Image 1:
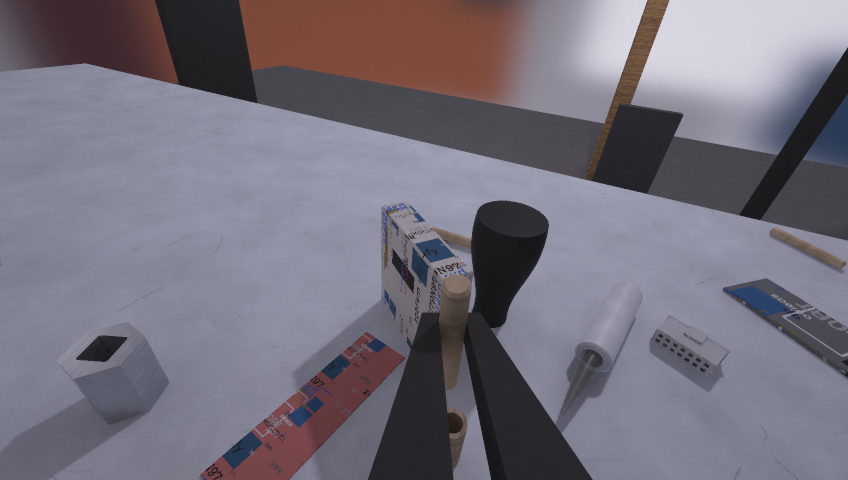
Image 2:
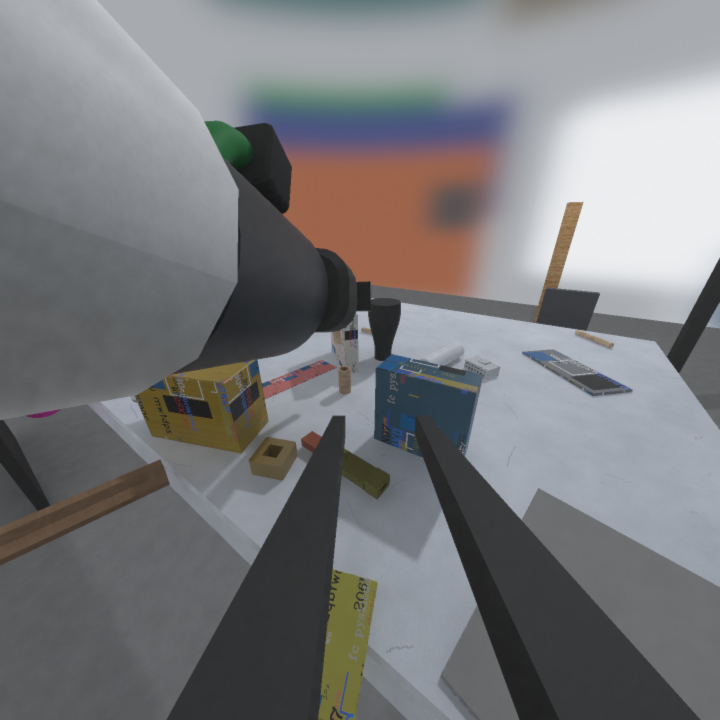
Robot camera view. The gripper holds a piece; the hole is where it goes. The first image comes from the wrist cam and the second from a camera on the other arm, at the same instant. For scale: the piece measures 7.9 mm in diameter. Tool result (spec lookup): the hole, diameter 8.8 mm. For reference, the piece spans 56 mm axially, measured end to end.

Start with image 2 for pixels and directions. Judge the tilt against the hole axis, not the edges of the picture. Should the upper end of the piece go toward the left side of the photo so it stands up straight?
No
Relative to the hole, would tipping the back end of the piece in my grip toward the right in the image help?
Yes
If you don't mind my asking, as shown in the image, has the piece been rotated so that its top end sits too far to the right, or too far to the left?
Its top end sits 6° too far to the left.
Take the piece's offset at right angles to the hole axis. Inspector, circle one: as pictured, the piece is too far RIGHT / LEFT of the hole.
Left
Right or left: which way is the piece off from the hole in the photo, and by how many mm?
Left, 5 mm
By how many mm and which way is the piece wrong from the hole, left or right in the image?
5 mm left
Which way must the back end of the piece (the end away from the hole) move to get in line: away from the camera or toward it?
Away from the camera
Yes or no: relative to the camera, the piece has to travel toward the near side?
Yes
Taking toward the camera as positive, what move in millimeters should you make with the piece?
2 mm
